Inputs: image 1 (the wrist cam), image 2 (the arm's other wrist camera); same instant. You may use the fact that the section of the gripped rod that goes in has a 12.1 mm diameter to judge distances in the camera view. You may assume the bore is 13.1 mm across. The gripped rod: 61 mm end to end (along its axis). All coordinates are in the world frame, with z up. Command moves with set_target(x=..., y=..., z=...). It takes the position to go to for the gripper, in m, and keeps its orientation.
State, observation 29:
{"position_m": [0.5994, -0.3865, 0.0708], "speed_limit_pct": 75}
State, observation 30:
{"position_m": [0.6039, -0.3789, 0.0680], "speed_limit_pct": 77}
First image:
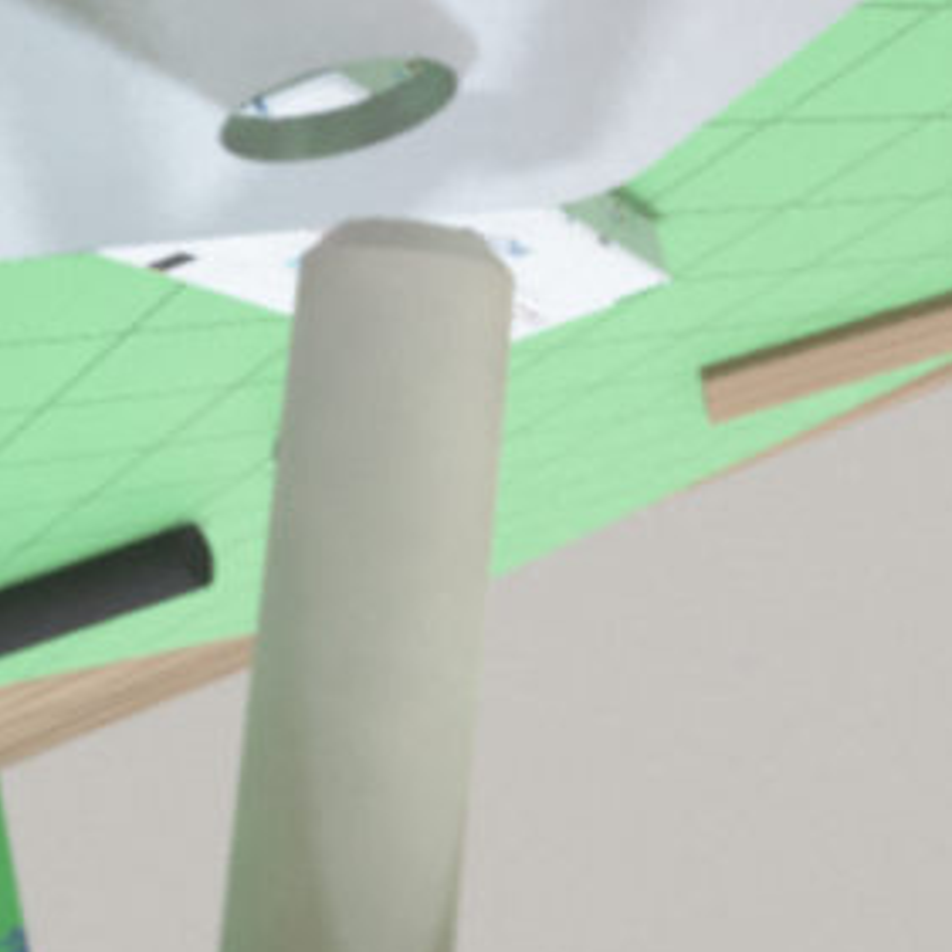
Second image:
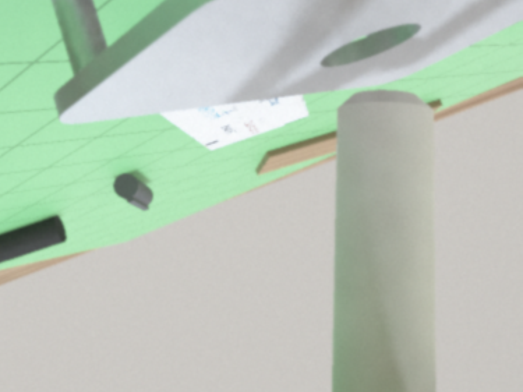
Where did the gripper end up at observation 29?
[0.5994, -0.3865, 0.0708]

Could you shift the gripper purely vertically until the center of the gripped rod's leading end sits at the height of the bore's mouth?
set_target(x=0.6039, y=-0.3789, z=0.0624)

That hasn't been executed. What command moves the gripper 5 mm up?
set_target(x=0.6039, y=-0.3789, z=0.0730)
